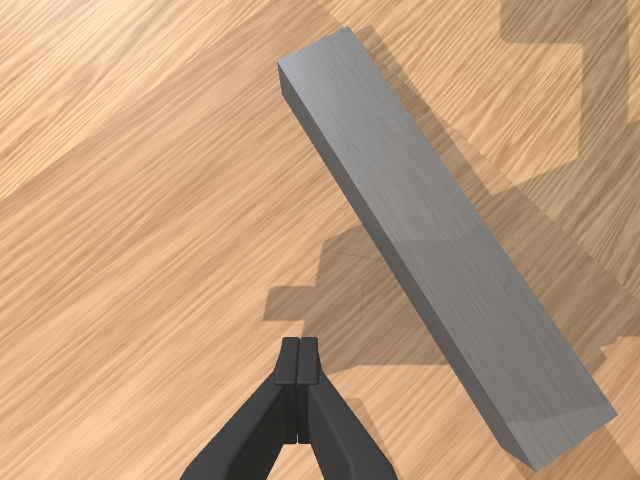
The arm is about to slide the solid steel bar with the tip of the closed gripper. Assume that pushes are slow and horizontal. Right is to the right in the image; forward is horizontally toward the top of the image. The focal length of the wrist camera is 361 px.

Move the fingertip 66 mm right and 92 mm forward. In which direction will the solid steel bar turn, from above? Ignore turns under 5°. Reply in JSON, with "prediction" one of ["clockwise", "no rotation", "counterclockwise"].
{"prediction": "clockwise"}
